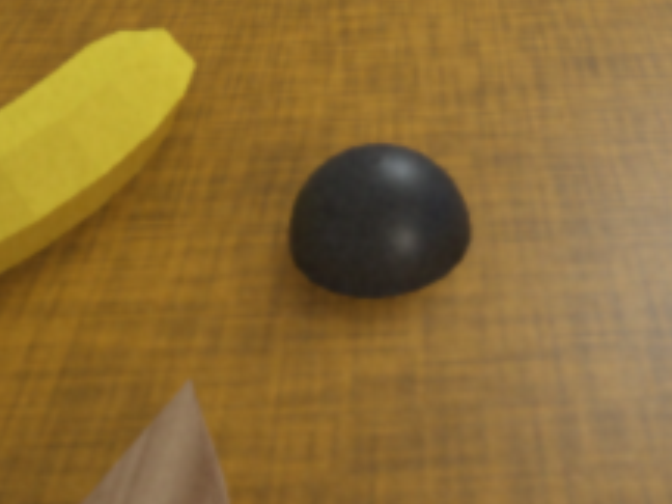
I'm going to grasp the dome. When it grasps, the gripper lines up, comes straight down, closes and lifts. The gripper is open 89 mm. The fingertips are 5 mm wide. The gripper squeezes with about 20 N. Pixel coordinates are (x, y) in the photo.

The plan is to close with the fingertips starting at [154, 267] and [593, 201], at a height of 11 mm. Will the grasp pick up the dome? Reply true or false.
false
